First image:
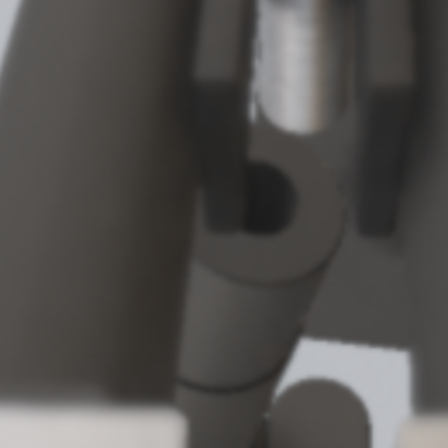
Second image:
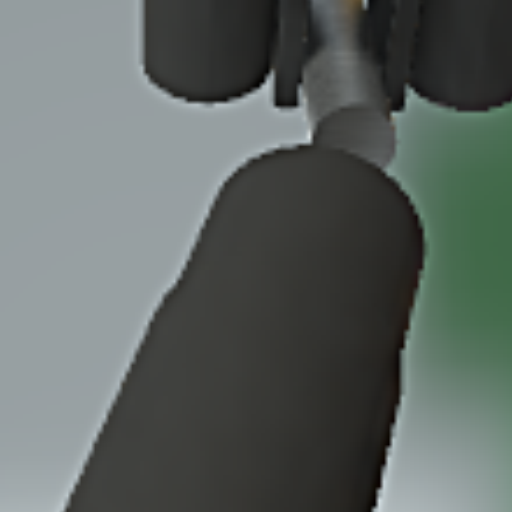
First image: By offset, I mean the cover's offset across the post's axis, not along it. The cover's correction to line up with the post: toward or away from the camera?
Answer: Toward
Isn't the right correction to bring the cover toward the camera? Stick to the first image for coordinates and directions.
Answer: Yes
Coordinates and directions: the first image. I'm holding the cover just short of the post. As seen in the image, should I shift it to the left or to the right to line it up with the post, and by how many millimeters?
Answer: To the right, 3.8 mm
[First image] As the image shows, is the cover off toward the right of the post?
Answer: No
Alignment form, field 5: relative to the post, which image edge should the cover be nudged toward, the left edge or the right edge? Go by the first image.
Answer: Right edge
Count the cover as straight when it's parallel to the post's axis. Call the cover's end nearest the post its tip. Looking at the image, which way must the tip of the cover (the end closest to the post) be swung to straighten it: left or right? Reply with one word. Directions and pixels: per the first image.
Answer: left
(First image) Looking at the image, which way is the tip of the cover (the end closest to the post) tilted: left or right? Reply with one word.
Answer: right
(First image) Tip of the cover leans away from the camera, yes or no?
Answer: No
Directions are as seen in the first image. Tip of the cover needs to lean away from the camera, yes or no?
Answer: Yes
